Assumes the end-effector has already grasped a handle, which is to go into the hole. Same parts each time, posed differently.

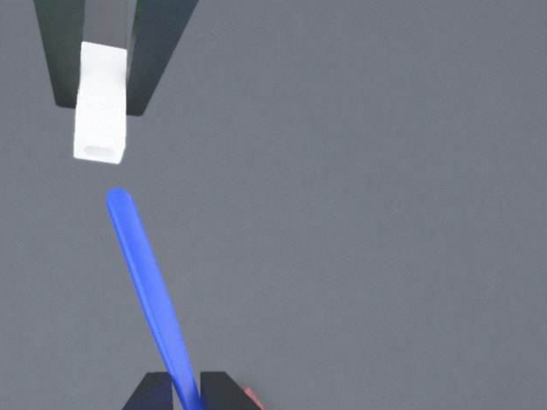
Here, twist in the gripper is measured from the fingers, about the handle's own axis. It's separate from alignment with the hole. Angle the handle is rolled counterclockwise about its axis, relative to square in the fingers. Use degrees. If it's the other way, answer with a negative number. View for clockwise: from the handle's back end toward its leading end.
-16.1
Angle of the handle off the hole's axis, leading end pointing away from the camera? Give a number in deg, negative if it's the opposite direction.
3.1

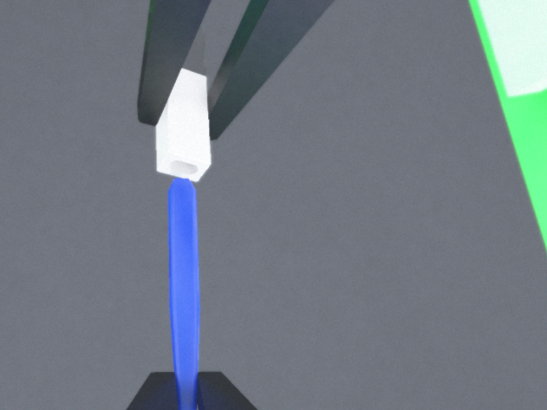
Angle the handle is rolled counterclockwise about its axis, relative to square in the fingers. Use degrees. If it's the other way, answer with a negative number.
0.0
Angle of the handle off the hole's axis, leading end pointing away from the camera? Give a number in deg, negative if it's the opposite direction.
-5.3

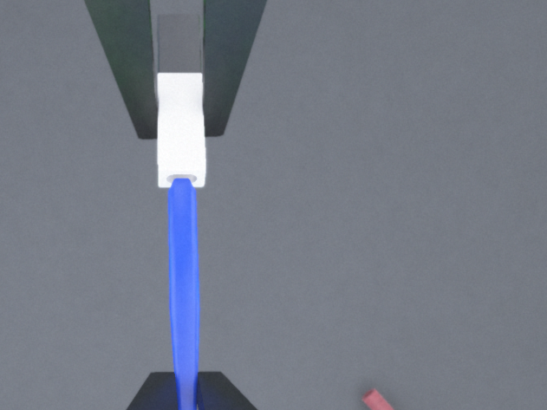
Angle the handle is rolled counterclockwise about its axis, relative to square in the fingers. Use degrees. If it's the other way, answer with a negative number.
0.0
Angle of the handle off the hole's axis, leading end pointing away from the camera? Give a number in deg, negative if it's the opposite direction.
0.0

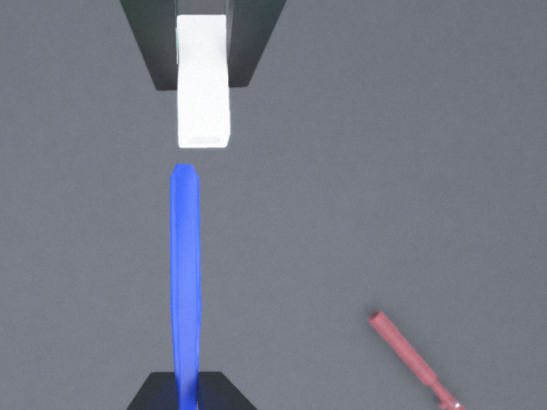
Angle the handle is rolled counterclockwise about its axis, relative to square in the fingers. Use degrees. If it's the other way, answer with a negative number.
-11.6
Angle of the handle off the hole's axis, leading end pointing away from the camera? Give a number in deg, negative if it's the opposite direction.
3.0

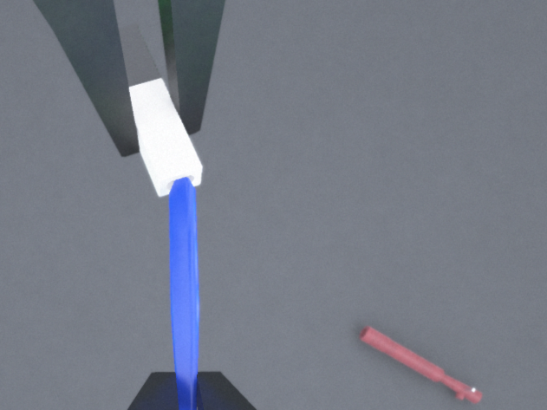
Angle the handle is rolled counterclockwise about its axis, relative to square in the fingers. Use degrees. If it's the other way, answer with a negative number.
28.4
